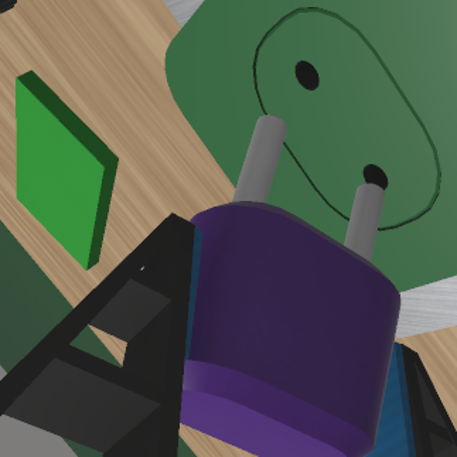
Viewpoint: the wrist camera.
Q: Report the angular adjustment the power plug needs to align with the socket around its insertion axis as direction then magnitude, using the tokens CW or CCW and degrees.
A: CCW 2.6
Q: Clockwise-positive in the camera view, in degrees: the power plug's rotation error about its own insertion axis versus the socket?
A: 2.6°
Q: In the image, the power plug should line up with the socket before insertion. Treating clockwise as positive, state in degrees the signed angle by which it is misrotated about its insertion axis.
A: +2.6°
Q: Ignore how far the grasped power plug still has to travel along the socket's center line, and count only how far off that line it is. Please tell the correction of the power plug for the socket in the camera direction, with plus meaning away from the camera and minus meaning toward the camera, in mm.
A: +3.5 mm
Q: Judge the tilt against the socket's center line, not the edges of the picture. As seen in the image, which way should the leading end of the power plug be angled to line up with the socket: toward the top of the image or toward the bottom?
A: bottom
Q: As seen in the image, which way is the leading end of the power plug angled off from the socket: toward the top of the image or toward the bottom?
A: top
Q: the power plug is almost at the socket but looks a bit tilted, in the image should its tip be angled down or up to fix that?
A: its tip should be angled down.
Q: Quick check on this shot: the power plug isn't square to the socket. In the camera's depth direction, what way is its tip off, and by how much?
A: Away from the camera, 5.3°
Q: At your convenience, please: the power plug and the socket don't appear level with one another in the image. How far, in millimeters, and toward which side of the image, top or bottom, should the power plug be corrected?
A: Toward the top, 2.0 mm
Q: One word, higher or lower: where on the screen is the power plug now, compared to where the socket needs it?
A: lower
